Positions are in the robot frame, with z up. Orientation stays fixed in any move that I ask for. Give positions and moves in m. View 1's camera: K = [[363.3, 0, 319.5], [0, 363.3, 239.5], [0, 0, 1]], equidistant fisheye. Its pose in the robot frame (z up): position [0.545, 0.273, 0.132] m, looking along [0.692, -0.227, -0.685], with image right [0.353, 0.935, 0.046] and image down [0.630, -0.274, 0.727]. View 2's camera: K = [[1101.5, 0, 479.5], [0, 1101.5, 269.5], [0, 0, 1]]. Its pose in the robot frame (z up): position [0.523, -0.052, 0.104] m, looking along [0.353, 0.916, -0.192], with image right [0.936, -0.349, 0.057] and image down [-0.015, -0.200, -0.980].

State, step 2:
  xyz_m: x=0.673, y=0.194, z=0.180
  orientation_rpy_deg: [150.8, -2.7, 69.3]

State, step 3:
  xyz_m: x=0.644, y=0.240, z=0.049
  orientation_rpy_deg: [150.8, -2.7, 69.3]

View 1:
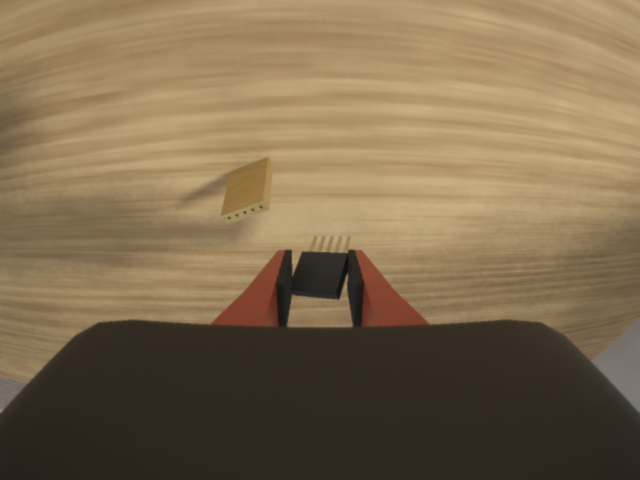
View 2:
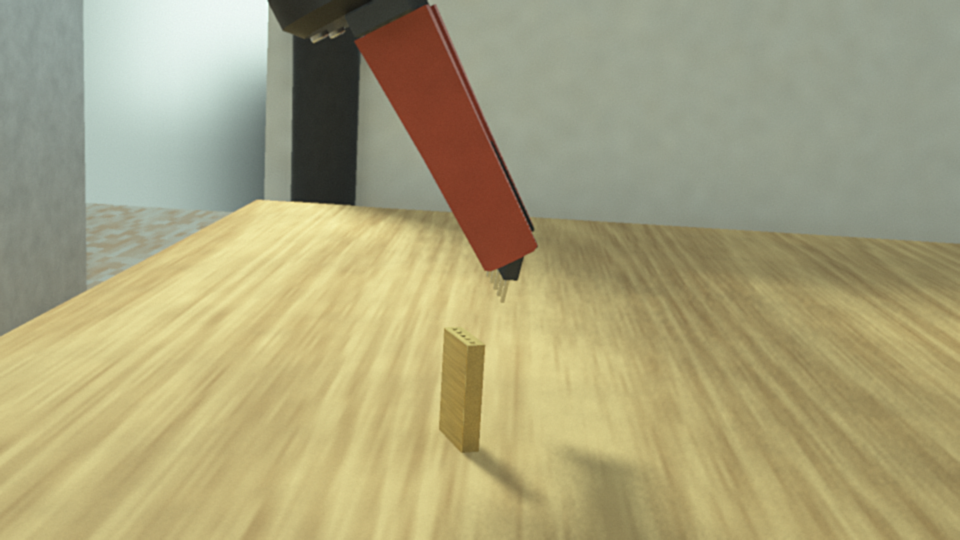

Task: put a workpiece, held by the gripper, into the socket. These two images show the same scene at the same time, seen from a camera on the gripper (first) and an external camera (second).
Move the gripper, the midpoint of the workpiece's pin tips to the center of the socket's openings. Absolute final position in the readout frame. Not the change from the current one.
x=0.624, y=0.212, z=0.043
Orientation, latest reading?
[150.8, -2.7, 69.3]
